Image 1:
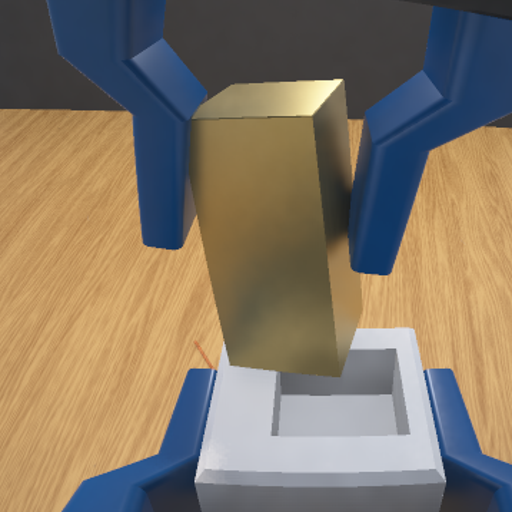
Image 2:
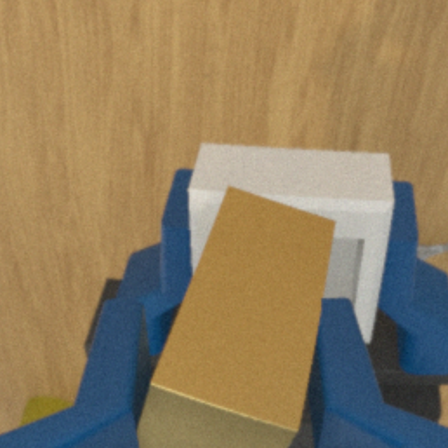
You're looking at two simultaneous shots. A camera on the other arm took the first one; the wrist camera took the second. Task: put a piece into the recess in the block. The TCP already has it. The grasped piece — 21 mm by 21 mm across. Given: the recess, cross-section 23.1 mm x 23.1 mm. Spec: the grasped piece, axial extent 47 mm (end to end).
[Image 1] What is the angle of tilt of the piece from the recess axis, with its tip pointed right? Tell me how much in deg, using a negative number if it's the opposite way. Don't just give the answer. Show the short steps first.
Tip at (299, 337)
30 mm back along its center line: (279, 196)
If it were straight, that would be at (296, 197)
The difference has a component of 17.2 px left
At about 5.89 px/mm, that's 17.2 / 5.89 = 2.9 mm
Its tail end leans asin(2.9 / 30) = 6° that way, so its tip points right
Answer: 6
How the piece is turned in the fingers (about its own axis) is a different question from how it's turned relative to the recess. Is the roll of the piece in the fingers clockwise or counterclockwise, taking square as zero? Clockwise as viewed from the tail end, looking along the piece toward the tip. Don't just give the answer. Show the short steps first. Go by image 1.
Across its tip, its midline runs from (249, 332) to (352, 341)
Square in the fingers, that would run from (246, 340) to (353, 333)
So it's rolled about 14° clockwise
Answer: clockwise
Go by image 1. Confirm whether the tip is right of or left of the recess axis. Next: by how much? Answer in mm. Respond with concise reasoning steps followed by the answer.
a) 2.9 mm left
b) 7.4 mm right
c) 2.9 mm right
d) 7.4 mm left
Tip at (299, 337), recess at (339, 389)
Gap along the axis ≈ 2.9 mm
Pushed straight in, it lands at (299, 349)
Its miss has a component of 39.3 px left
Scale that way ≈ 5.32 px/mm
Offset = 39.3 / 5.32 = 7.4 mm
Answer: d
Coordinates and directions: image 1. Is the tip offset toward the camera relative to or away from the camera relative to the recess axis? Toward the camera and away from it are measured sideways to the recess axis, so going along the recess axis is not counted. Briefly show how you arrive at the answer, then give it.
Image 1: tip at (299, 337), recess at (339, 389)
Image 2: tip at (267, 242), recess at (302, 278)
Let g be the gap along the axis, d the offset away from image 1's camera, and s the offset to the right in image 1
s ≈ -7.4 mm
In image 1 it looks 10.0 mm out along the axis: 0.72 g + 0.69 d + 0.03 s = 10.0
In image 2 it looks -6.5 mm out along the axis: 0.69 g - 0.72 d + 0.01 s = -6.5
Solving: g = 2.9 mm, d = 11.7 mm
Answer: away
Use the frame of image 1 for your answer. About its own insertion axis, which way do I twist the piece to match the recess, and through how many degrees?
Counterclockwise, through 14 degrees.
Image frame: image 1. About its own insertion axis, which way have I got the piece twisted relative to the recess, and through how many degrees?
Clockwise, through 14 degrees.
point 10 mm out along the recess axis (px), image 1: (340, 347)
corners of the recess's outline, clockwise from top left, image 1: (278, 349), (396, 348), (410, 434), (270, 436)
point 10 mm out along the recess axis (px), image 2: (300, 313)
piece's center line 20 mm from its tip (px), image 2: (246, 316)
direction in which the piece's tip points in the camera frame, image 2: [0.22, -0.42, 0.88]
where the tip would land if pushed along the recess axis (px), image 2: (268, 232)
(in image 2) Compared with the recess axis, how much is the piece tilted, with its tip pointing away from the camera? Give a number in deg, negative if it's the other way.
1
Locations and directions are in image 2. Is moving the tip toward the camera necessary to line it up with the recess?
no
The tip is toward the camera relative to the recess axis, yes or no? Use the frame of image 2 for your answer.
yes
